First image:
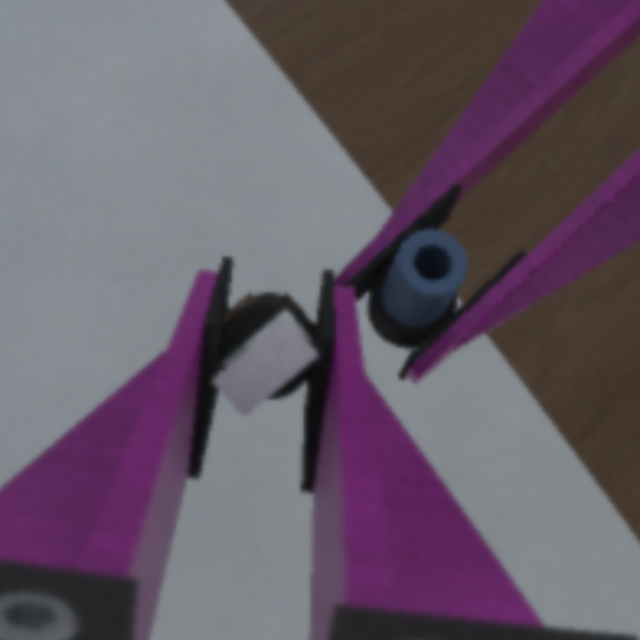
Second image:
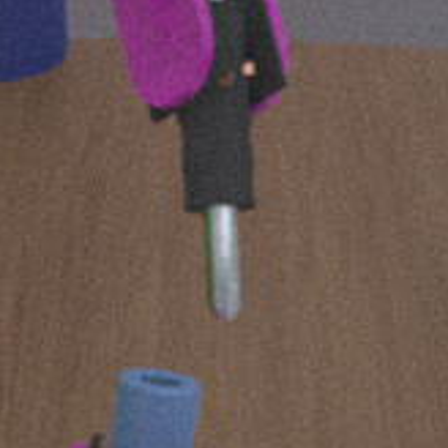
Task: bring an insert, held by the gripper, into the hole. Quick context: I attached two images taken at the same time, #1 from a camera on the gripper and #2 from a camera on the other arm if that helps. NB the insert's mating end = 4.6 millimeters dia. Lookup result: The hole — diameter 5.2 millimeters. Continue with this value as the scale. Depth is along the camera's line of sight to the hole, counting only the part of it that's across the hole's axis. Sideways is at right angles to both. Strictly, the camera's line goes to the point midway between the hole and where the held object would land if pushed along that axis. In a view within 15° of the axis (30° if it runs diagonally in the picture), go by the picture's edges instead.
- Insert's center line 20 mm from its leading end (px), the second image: (218, 174)
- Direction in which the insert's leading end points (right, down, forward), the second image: [0.05, 0.99, 0.11]

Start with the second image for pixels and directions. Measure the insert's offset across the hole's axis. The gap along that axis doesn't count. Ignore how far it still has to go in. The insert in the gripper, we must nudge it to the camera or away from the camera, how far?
To the camera, 23.8 mm.

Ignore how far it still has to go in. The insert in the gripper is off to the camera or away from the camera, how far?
Away from the camera, 23.8 mm.
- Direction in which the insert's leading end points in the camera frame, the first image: [0.03, -0.09, 1.00]
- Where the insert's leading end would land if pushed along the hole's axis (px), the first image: (269, 334)

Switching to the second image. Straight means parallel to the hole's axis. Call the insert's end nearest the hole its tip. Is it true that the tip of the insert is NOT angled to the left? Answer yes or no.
yes

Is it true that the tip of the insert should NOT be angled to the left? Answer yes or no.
no
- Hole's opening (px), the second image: (160, 379)
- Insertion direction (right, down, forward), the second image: [-0.14, 0.92, 0.35]

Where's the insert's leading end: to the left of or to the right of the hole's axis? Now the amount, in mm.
6.9 mm right

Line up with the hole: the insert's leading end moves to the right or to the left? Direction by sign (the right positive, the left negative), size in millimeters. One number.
-6.9
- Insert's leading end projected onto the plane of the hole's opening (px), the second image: (221, 344)
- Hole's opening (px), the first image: (432, 262)
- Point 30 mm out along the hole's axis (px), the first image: (473, 186)
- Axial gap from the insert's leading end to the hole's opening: 3.8 mm

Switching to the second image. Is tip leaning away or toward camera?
toward

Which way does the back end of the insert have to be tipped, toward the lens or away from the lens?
Toward the lens
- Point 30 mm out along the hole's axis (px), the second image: (198, 125)
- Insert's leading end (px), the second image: (225, 318)
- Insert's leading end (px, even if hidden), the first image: (270, 327)
